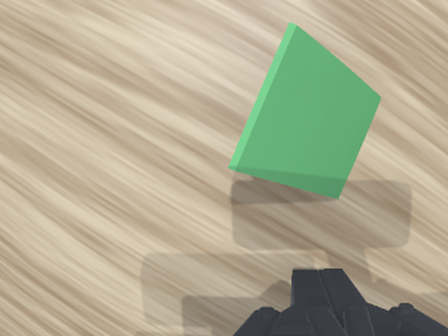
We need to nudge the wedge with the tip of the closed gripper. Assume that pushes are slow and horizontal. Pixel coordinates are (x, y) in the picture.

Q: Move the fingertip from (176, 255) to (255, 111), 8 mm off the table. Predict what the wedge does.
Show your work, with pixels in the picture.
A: In the picture, it goes mostly up.
The center of mass is at (299, 118).
The push's line passes left of the center of mass.
Pushing up, left of the center of mass, turns it clockwise.
Answer: It slides, and turns clockwise by about 30° (seen from above).
